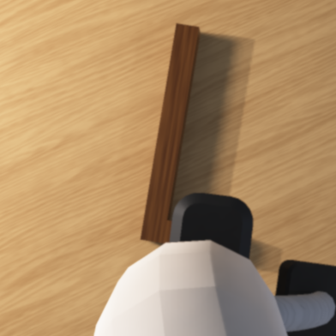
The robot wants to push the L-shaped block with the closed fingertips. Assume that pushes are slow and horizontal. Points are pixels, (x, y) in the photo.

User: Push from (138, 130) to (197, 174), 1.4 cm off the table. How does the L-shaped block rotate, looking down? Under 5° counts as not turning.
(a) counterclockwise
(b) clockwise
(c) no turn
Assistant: c
